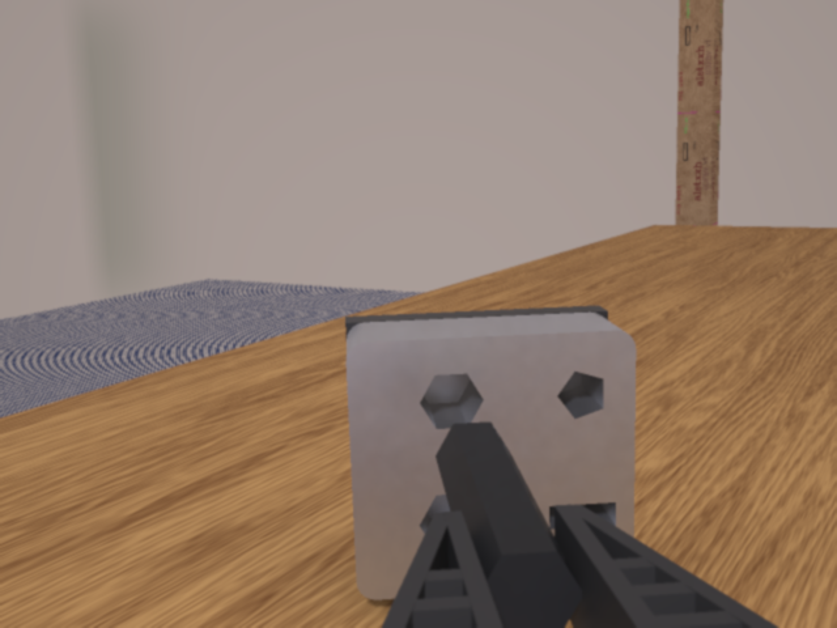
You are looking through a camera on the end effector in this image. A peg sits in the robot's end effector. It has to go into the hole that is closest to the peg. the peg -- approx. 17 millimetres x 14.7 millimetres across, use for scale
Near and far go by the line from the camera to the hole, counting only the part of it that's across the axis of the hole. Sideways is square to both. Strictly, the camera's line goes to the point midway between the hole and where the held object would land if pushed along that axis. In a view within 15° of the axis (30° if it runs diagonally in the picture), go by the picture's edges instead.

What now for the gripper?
It's lined up and straight, so guide it straight in.

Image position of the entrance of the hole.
(451, 401)

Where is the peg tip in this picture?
(472, 454)

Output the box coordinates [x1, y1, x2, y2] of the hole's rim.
[421, 373, 481, 429]

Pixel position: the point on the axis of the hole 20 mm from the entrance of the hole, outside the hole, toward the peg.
(460, 423)

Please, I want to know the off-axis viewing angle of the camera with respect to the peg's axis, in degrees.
20°

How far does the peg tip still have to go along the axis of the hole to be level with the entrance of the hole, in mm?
43.4 mm

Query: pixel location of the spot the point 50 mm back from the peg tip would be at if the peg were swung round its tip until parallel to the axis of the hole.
(510, 549)

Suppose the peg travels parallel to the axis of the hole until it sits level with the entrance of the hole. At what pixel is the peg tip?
(451, 401)
